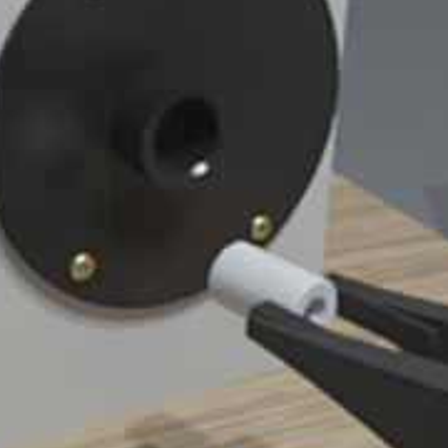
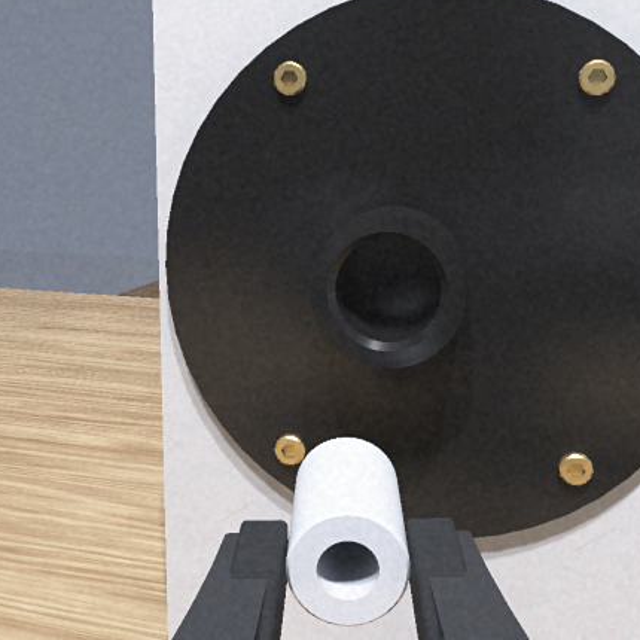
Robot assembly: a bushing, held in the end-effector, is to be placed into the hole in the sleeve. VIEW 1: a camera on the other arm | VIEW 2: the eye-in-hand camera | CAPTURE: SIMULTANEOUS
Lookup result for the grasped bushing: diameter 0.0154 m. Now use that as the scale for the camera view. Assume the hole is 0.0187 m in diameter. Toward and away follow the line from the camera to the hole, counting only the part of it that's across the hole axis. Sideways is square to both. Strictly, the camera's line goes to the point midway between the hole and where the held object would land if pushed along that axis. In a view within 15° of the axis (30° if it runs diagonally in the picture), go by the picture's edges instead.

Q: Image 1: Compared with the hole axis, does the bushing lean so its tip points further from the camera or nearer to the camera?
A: nearer
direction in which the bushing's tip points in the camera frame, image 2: [0.02, -0.16, 0.99]
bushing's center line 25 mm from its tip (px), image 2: (347, 568)
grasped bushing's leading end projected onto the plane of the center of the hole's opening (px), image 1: (172, 235)
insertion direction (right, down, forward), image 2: [0.17, -0.15, 0.97]
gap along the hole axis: 26 mm
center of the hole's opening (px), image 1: (190, 137)
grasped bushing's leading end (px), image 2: (346, 486)
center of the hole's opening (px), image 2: (386, 292)
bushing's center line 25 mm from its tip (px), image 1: (313, 313)
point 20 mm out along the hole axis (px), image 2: (374, 316)
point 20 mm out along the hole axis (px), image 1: (237, 162)
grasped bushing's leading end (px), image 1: (233, 274)
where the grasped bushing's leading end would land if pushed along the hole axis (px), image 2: (367, 428)

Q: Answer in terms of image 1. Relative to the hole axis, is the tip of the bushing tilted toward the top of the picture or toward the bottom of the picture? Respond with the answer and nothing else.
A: down

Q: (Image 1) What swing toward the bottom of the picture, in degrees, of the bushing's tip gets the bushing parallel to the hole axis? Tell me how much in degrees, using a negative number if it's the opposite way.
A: -5

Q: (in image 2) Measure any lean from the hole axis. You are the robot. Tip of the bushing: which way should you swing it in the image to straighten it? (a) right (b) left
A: a
